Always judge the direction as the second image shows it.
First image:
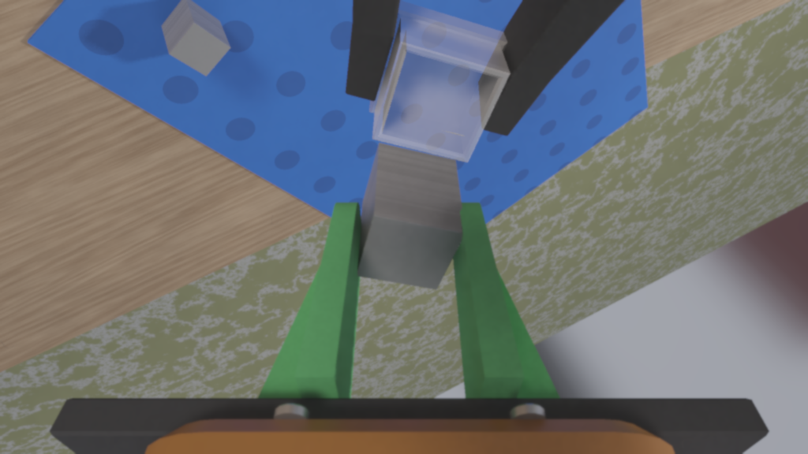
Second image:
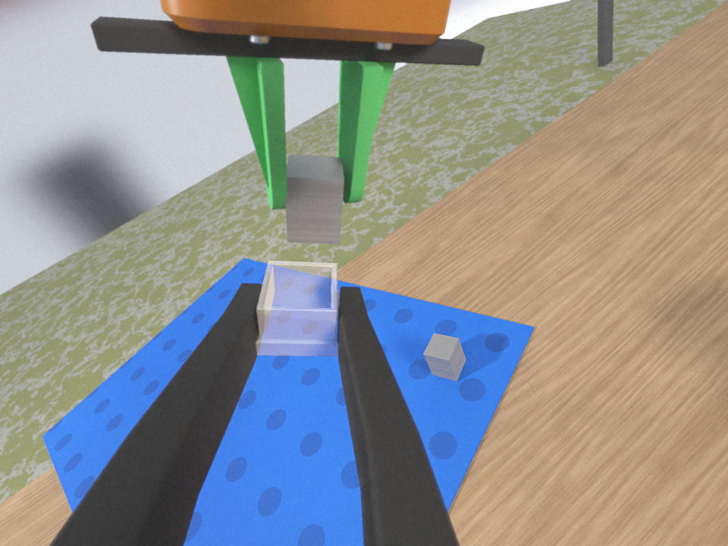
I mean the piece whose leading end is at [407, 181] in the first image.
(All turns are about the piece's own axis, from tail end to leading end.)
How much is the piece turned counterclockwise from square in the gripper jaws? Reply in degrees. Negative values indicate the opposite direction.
-15
